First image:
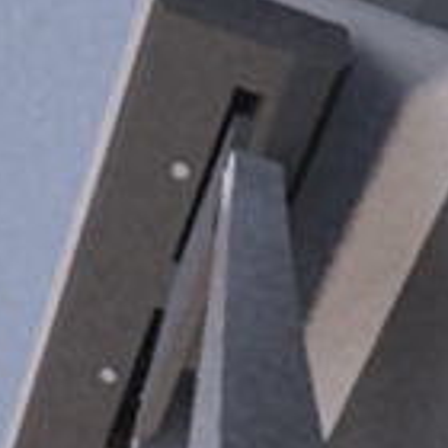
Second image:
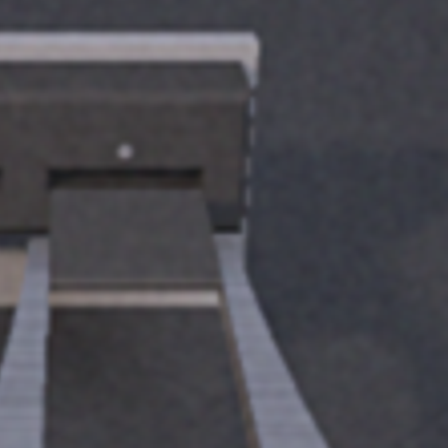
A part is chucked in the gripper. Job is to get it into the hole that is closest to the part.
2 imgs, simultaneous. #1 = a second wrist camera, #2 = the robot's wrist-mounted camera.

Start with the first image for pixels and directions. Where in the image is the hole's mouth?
(216, 182)

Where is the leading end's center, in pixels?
(211, 203)

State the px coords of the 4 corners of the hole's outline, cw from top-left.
(234, 85), (266, 96), (200, 271), (170, 261)

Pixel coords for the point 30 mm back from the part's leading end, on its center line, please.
(182, 332)

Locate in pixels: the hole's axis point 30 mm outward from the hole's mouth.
(191, 297)

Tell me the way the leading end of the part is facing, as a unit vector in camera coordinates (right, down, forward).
[0.06, -0.42, 0.91]

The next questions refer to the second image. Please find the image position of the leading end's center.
(126, 195)

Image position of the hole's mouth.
(124, 179)

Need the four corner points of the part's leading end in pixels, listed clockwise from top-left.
(51, 189), (201, 189), (201, 201), (51, 201)

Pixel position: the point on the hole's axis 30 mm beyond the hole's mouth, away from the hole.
(132, 258)

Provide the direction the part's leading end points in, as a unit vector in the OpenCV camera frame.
[0.00, -0.43, 0.90]

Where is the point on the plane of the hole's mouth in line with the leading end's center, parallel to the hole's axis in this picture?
(125, 179)

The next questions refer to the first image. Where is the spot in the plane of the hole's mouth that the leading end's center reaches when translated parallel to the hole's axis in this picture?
(216, 182)
